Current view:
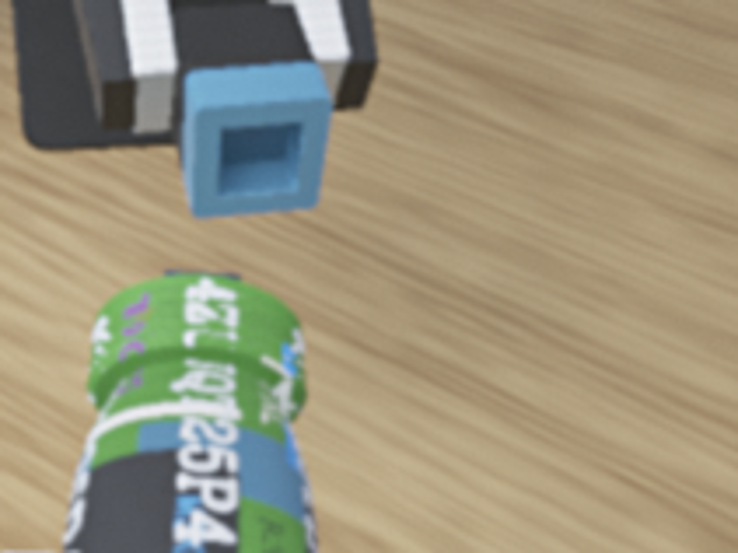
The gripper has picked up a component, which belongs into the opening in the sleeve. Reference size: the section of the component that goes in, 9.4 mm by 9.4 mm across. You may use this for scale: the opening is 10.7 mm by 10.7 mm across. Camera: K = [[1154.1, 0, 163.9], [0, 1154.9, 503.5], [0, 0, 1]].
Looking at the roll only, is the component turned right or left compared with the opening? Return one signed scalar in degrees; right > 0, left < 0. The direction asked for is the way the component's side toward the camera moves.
3

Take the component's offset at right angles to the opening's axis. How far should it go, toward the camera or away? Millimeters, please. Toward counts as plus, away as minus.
+2 mm

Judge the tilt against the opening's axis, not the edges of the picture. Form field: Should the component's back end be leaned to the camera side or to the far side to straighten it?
The back end should be leaned 13° to the far side.

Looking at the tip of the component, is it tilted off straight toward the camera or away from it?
Away
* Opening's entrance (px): [259, 160]
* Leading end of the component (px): [199, 302]
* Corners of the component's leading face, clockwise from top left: [165, 269], [239, 274], [232, 334], [162, 329]
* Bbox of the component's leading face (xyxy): [162, 269, 239, 334]
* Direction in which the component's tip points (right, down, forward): [0.04, -0.69, 0.72]
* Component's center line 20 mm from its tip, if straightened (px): [227, 425]
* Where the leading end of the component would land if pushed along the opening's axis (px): [175, 197]
